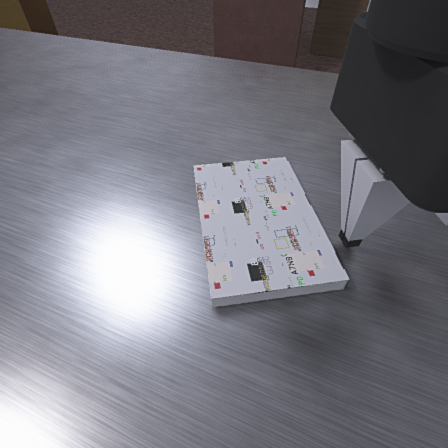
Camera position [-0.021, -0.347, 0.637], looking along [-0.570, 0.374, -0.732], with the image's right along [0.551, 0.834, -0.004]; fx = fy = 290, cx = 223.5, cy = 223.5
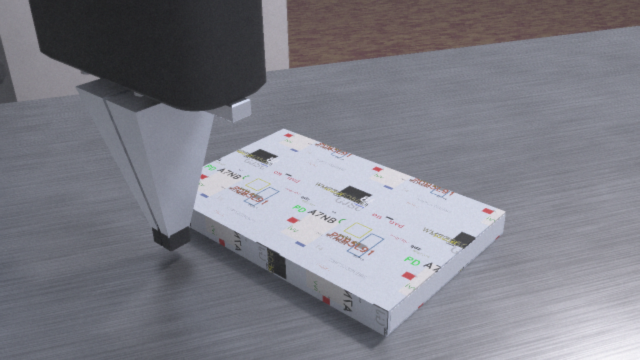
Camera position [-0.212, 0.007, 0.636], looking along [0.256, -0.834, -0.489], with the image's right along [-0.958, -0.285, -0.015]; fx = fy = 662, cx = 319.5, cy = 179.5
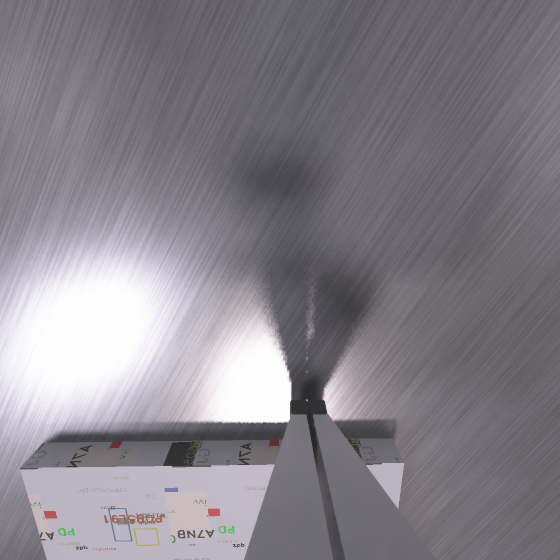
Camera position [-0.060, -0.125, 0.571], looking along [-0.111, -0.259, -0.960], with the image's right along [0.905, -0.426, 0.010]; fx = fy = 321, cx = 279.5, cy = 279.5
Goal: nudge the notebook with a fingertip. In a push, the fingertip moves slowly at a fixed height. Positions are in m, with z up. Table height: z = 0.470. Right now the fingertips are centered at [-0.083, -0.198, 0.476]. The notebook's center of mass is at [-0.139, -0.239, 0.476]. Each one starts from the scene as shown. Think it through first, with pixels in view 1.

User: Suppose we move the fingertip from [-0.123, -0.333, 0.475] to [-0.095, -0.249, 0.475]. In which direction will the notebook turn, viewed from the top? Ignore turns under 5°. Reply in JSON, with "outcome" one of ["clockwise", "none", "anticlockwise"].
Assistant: Center of mass: [256, 217]
Path: [153, 292] to [283, 262]
Looking along the push, its line passes 0.045 m right of the center of mass.
Pushing on the right turns it counterclockwise.
Answer: {"outcome": "anticlockwise"}

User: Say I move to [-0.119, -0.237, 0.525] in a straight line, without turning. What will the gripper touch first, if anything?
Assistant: Path of the gripper's tip: [348, 240] to [285, 178]
Height above the table: 0.006 m to 0.055 m
Nothing is in the way.
Answer: Nothing
